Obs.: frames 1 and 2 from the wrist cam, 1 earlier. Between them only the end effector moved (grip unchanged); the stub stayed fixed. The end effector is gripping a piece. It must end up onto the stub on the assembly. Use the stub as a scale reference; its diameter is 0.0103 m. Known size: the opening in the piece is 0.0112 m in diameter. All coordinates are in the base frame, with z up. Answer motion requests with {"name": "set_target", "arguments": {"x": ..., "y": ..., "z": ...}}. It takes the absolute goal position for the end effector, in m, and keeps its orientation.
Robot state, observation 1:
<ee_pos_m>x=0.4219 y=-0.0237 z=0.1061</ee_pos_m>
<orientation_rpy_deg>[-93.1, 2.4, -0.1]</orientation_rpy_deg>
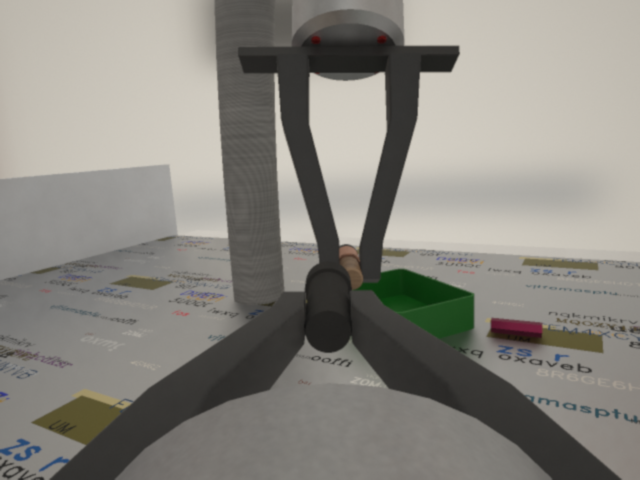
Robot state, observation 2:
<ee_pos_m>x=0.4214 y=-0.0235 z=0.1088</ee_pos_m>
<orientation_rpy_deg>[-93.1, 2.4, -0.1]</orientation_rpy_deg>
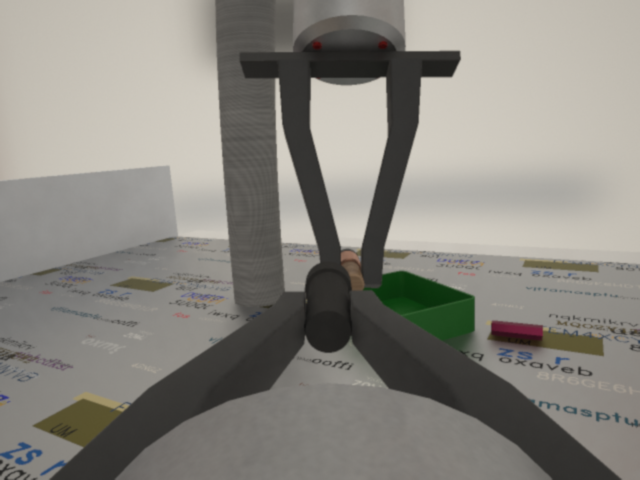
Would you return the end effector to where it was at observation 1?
{"name": "set_target", "arguments": {"x": 0.4219, "y": -0.0237, "z": 0.1061}}
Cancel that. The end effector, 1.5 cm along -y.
{"name": "set_target", "arguments": {"x": 0.4214, "y": -0.0385, "z": 0.1088}}
